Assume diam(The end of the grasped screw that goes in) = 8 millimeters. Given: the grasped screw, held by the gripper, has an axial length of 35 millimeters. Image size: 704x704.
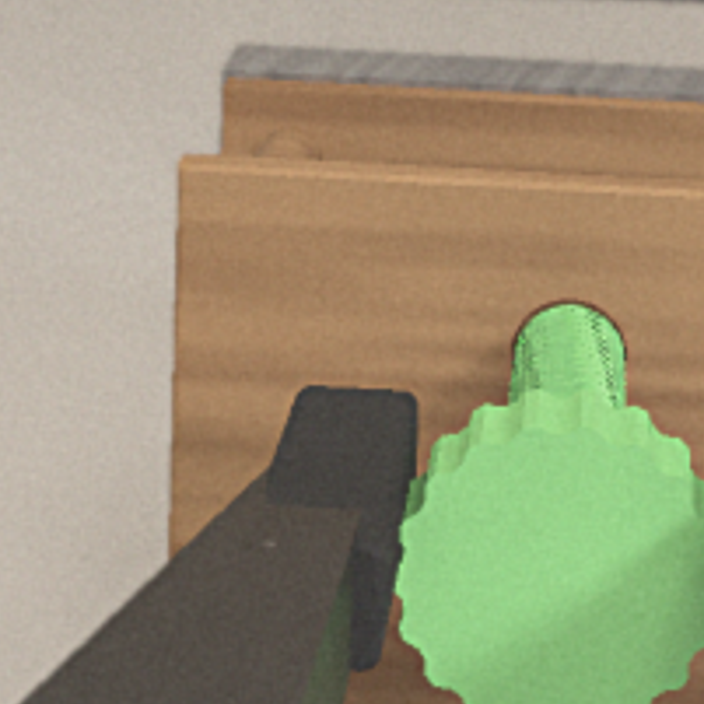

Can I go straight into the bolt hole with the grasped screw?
Yes. It's lined up and straight, so guide it straight in.
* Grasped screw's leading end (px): (569, 355)
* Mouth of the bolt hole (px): (568, 354)
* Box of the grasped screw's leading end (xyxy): [515, 304, 622, 406]
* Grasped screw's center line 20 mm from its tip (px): (563, 474)
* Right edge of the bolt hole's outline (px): (626, 357)
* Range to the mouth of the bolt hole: 17.7 cm
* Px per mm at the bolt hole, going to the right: 14.0

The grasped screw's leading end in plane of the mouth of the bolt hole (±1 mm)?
Yes
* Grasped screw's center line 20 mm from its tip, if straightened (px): (562, 475)
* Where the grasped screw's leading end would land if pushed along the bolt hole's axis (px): (569, 354)
